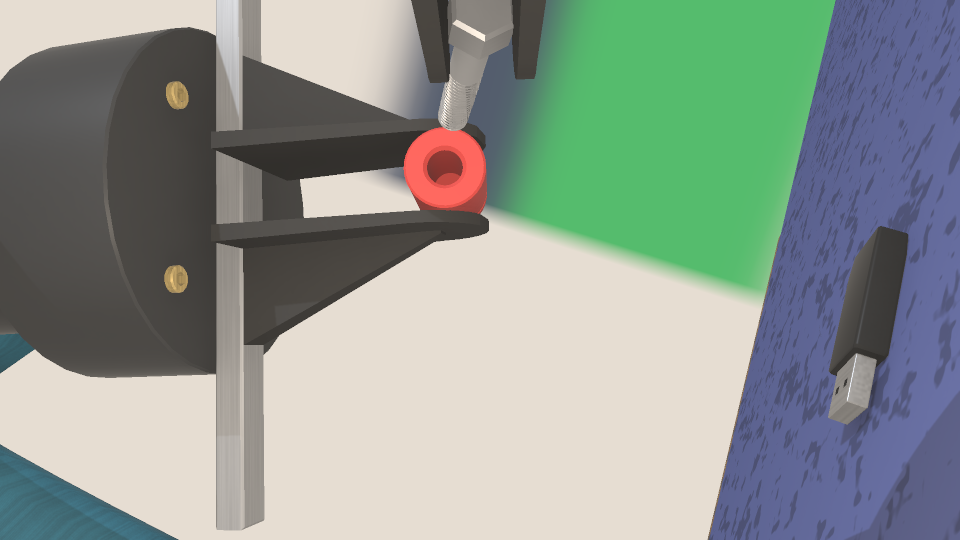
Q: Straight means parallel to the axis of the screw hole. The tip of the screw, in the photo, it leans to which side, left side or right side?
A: left
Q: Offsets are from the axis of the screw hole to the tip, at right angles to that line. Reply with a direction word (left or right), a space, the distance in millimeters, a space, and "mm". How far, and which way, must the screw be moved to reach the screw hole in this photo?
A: left 3.0 mm
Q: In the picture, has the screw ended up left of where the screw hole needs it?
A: No
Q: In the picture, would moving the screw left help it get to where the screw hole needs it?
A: Yes
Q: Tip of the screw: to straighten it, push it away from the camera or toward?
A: Away
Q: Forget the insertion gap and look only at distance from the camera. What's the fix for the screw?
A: Move it toward the camera.
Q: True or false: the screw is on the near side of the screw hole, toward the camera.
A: False
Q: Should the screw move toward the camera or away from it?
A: toward
